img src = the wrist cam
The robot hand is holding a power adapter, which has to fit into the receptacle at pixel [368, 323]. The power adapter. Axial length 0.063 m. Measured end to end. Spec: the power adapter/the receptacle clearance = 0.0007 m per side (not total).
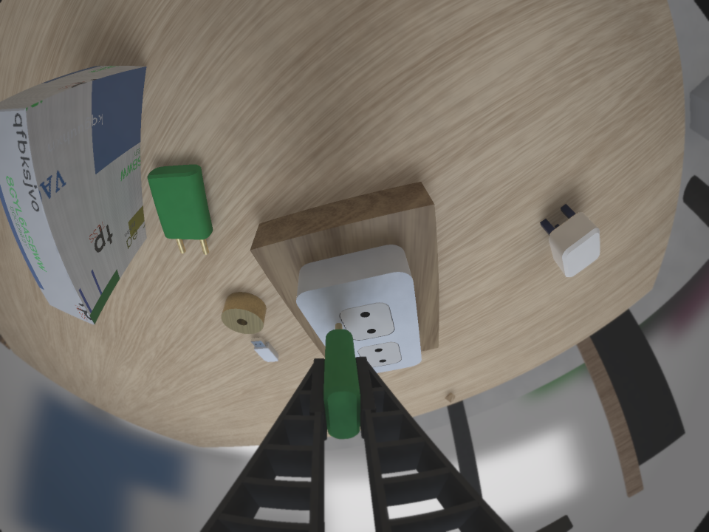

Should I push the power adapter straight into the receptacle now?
No. Tilt the power adapter's back end 26° away from the viewer, pivoting on its tip. Roll it 15° anticlockwise, as seen from its back end. Shift the power adapter 18 mm to the right and 6 mm toward the viewer. Then guide it straight in.
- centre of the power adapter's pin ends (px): [339, 338]
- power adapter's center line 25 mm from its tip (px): [340, 363]
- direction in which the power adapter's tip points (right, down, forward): [-0.05, -0.31, 0.95]
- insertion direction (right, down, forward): [-0.05, -0.69, 0.72]
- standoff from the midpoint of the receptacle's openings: 6 mm
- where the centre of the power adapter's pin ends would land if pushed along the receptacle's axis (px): [339, 330]
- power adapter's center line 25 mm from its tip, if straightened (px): [340, 375]
